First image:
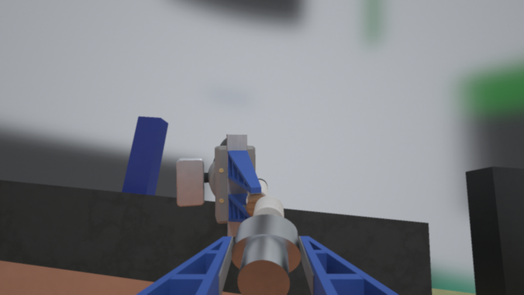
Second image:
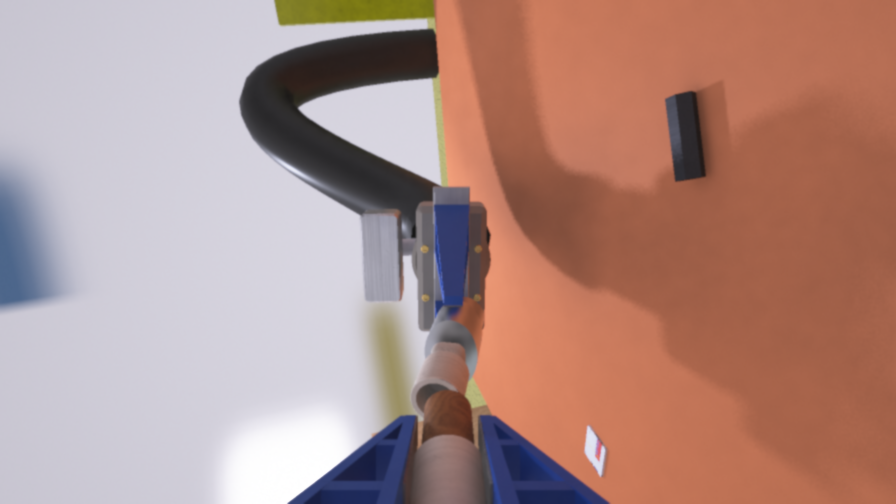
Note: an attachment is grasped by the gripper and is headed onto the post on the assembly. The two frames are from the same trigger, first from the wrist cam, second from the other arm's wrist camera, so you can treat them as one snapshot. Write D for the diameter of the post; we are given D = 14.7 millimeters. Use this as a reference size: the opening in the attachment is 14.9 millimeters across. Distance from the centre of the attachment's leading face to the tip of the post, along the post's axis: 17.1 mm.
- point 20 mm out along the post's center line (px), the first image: (255, 216)
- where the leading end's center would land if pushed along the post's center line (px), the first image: (268, 202)
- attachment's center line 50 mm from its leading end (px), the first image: (265, 256)
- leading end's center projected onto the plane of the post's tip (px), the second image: (434, 433)

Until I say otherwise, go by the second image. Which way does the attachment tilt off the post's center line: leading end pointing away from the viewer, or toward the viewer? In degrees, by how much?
away, 3.2°

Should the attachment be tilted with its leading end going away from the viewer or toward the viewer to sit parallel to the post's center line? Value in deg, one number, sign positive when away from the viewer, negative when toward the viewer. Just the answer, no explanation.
-3.2
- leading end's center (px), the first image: (269, 209)
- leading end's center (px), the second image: (436, 401)
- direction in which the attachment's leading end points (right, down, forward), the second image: [-0.18, 0.31, -0.93]
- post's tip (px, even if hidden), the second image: (448, 408)

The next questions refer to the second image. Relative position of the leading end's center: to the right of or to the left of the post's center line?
left
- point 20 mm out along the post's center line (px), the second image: (448, 373)
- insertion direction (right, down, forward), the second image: [0.00, 0.27, -0.96]
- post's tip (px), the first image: (256, 208)

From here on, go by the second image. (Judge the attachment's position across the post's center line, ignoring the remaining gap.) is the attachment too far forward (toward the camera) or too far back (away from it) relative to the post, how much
too far back, 9.4 mm

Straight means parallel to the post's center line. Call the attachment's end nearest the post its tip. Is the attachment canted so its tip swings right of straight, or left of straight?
Left

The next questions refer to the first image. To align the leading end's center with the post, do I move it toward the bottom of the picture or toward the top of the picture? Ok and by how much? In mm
down, 4.3 mm

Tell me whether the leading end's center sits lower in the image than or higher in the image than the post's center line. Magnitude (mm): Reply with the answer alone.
higher, 4.3 mm
